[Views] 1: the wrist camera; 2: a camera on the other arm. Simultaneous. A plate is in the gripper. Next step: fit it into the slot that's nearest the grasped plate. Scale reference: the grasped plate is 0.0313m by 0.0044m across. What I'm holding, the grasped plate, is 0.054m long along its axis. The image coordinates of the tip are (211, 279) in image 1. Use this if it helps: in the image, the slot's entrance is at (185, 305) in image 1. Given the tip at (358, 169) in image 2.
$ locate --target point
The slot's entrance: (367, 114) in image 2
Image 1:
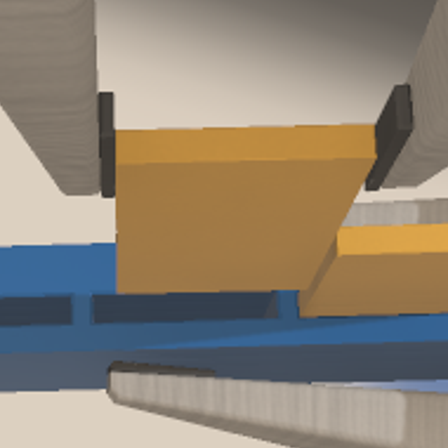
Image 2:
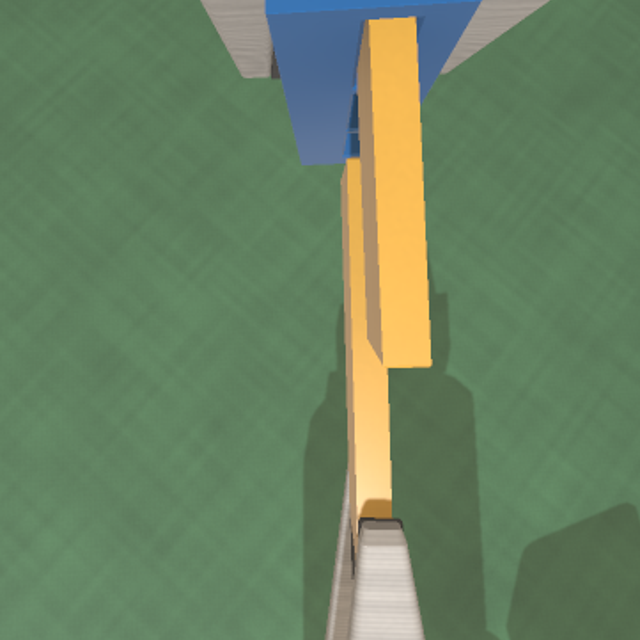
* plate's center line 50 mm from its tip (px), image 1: (241, 157)
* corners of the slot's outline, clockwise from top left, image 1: (92, 294), (276, 288), (278, 316), (93, 322)
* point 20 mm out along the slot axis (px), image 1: (192, 270)
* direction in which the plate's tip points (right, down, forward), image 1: [0.03, 0.23, 0.97]
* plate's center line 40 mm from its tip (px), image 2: (366, 444)
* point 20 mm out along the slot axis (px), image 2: (372, 245)
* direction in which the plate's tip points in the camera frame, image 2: [-0.02, -1.00, 0.07]
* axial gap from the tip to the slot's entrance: 8.9 mm
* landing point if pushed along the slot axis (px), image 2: (356, 110)
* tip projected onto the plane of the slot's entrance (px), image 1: (207, 294)
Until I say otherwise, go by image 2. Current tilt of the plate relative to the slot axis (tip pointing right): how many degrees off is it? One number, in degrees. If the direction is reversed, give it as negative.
+1
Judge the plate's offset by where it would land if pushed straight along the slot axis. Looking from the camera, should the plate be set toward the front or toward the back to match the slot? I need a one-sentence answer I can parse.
It should be set toward the back.
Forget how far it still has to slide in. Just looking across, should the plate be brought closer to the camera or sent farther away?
farther away
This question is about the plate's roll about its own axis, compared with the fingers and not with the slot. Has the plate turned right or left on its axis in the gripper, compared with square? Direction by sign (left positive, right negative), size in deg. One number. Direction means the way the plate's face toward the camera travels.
0
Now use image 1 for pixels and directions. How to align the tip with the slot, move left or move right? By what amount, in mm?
left, 3.3 mm
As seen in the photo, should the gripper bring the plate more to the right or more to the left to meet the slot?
It should bring it more to the left.
